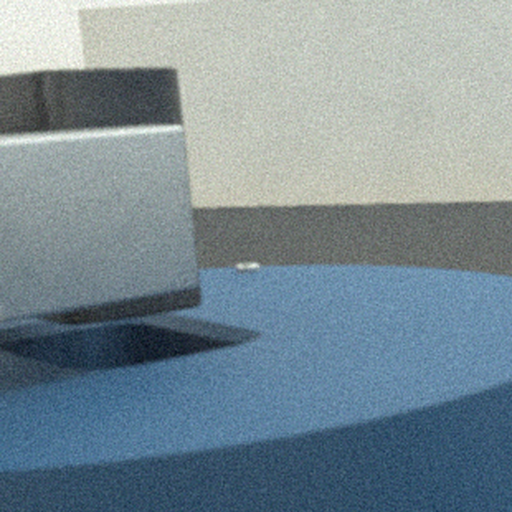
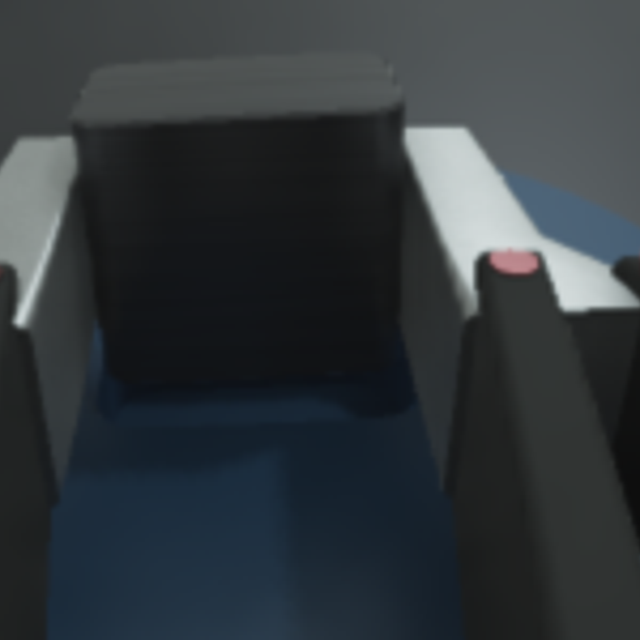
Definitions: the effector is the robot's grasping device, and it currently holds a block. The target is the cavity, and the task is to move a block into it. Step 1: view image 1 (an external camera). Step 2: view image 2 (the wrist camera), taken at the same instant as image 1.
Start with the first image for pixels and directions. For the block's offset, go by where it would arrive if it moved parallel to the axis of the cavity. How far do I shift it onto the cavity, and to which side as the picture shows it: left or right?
3.3 mm to the right
